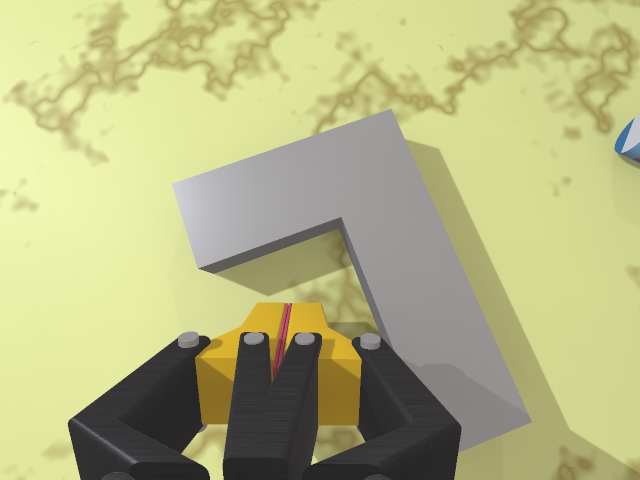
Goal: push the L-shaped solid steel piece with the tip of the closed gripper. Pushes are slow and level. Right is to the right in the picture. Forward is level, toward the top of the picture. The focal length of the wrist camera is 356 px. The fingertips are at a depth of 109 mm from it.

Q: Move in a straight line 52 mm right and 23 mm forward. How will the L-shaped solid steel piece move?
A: It slides, and turns counterclockwise by about 40° (seen from above).
